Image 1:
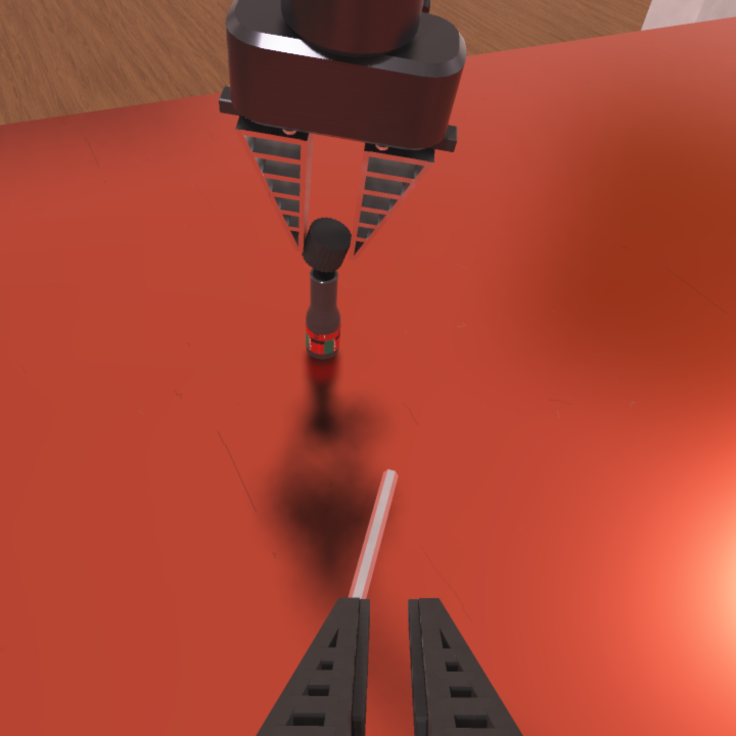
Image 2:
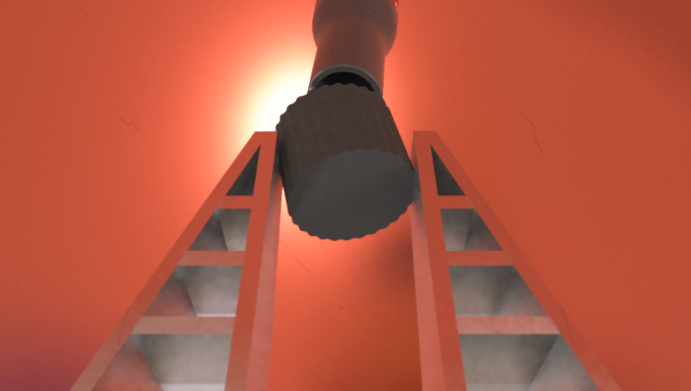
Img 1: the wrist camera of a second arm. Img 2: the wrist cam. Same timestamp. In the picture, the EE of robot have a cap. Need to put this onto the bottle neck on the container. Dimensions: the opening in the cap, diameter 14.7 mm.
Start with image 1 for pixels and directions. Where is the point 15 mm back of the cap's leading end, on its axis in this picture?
(330, 234)
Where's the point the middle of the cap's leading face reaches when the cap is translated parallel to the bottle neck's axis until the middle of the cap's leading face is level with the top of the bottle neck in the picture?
(321, 273)
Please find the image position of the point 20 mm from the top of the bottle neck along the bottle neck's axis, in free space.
(324, 240)
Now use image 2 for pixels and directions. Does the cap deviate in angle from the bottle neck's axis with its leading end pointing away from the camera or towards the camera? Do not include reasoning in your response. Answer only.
Towards
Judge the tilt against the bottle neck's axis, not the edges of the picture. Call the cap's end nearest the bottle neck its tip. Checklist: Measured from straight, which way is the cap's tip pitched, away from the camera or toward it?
The tip is pitched 5° toward the camera.
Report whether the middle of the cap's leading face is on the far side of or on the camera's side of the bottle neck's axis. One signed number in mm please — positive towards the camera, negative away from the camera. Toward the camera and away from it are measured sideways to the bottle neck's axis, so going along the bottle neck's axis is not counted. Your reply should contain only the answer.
-0.2
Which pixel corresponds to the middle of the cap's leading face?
(333, 132)
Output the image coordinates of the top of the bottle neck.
(344, 99)
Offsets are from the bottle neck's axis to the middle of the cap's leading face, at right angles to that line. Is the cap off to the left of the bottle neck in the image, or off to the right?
It's off to the left.
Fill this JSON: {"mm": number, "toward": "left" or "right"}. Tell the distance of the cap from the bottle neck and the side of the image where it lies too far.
{"mm": 1.1, "toward": "left"}
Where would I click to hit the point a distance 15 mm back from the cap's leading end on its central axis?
(352, 195)
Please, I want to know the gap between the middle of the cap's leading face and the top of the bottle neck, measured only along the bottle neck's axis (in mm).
10.6 mm
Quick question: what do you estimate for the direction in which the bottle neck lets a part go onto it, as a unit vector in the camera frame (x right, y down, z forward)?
[0.07, -0.65, 0.76]
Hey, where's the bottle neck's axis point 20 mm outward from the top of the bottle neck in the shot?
(335, 165)
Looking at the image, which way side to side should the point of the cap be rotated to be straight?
Right
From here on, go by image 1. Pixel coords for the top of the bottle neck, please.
(324, 273)
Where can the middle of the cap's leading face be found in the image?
(322, 256)
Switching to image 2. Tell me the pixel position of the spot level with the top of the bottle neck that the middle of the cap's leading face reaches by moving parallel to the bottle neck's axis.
(338, 99)
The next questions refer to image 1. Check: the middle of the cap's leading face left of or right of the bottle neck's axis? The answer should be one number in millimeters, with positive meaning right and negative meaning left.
-1.1
